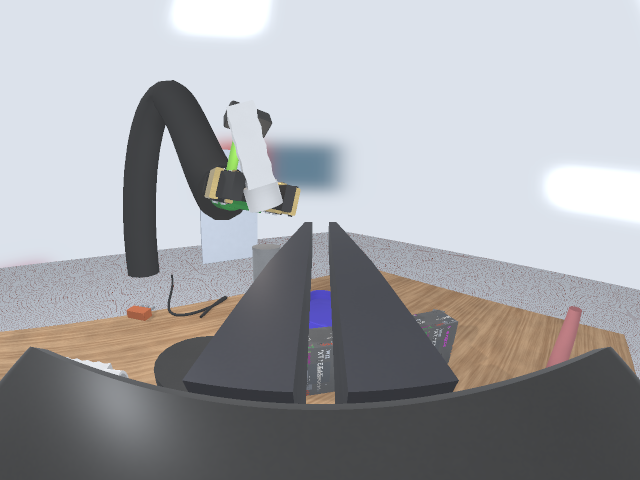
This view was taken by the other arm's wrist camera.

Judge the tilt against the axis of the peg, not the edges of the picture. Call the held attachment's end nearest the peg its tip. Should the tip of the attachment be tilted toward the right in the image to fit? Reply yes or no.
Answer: no
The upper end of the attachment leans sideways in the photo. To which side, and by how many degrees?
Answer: Left, 17°
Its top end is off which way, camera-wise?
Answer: Toward the camera.
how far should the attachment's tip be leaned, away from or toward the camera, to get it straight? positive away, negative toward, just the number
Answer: -7°
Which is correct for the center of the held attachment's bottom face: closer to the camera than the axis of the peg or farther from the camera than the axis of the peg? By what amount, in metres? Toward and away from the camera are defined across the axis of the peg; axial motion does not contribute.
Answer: Can't tell exactly from this view: probably between 0.0070 m closer and 0.0120 m farther. I'd look again from closer, or from another side.
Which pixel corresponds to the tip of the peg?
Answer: (266, 246)
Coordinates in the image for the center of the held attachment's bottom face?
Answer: (266, 206)
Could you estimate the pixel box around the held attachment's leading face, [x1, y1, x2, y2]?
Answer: [249, 201, 282, 212]
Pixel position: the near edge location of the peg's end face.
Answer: (266, 249)
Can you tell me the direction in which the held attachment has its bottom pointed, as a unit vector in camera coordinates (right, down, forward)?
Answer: [0.23, 0.91, 0.34]
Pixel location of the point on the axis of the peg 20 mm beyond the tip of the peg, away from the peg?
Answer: (266, 223)
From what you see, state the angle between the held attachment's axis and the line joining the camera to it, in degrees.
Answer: 80 deg
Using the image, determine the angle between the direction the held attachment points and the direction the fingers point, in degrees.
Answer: 91 deg
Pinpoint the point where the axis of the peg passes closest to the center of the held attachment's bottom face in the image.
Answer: (266, 207)
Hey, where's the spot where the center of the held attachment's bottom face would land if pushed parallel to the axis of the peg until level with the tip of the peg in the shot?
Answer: (266, 245)
